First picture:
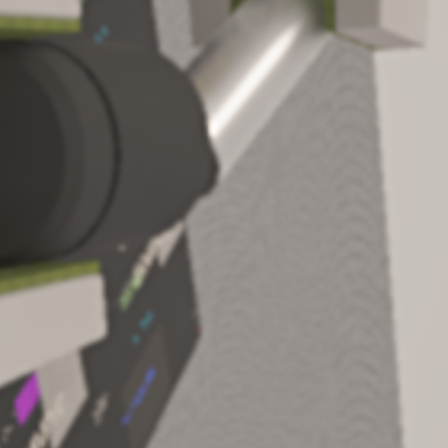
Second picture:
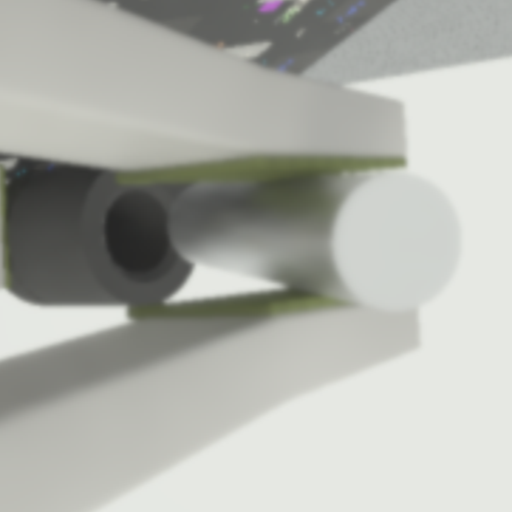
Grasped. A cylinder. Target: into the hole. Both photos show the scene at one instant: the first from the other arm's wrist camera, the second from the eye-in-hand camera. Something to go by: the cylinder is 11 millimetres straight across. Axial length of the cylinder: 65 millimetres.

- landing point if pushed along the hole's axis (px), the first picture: (119, 163)
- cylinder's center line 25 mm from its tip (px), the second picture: (261, 228)
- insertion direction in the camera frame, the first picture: [-0.57, 0.05, -0.82]
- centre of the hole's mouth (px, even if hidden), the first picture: (122, 143)
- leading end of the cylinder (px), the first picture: (173, 158)
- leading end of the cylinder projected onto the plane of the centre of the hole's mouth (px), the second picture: (155, 227)
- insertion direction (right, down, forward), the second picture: [-0.74, 0.03, 0.67]
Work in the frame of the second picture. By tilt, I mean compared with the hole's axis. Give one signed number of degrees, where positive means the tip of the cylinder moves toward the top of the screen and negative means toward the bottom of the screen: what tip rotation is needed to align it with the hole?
-2
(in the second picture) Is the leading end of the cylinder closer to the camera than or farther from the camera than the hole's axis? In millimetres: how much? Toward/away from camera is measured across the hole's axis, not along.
2.0 mm farther
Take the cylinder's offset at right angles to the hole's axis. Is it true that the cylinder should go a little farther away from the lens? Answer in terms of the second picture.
No
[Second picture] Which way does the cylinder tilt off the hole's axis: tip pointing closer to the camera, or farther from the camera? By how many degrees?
28 deg farther
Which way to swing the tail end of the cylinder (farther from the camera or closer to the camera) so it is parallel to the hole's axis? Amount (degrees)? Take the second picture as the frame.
28 deg farther
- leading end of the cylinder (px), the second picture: (209, 224)
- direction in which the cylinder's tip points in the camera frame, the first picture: [-0.50, 0.52, -0.69]
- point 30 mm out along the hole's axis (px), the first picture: (252, 133)
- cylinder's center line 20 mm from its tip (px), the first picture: (246, 69)
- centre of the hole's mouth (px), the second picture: (143, 231)
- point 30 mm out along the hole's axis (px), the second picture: (303, 221)
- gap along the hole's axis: 11.1 mm
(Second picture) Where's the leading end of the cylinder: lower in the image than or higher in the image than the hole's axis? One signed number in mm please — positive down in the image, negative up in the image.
-0.4
